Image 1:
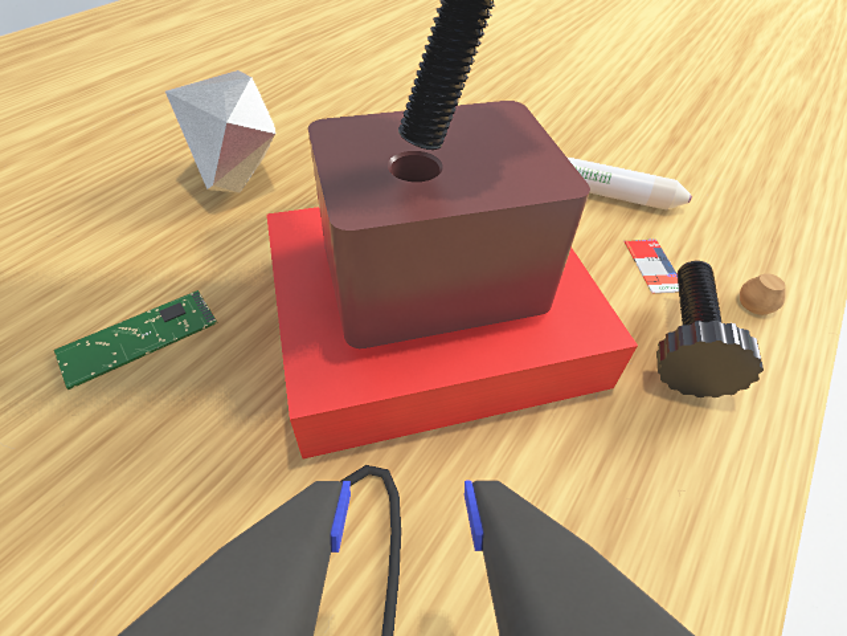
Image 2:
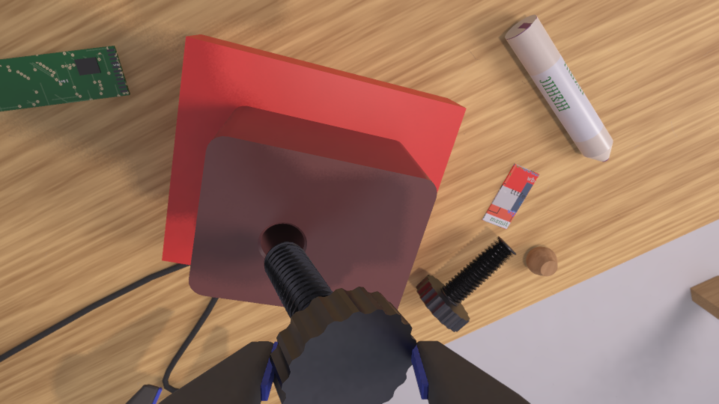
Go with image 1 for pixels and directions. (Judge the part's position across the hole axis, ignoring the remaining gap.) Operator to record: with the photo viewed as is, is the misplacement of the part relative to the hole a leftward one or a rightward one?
Rightward
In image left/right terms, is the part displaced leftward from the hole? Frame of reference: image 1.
No
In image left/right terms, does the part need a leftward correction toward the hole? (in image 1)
Yes
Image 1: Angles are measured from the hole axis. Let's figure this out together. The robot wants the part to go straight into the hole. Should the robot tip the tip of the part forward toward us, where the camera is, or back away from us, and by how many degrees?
Back away from us, 9 degrees.
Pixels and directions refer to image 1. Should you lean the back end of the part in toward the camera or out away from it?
toward
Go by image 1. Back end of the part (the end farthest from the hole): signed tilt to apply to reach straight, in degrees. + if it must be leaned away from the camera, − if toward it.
-9°
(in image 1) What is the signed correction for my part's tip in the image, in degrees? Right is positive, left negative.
17°
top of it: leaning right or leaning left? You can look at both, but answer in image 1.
right
